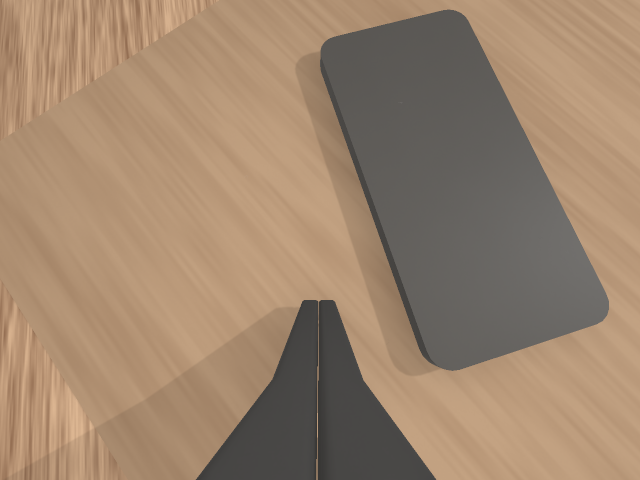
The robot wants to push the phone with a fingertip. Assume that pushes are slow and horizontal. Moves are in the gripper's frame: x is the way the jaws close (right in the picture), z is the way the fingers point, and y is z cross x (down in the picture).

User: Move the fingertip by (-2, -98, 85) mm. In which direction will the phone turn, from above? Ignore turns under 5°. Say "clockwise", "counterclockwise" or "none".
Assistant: none

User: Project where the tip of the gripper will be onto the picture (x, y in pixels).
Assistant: (317, 33)
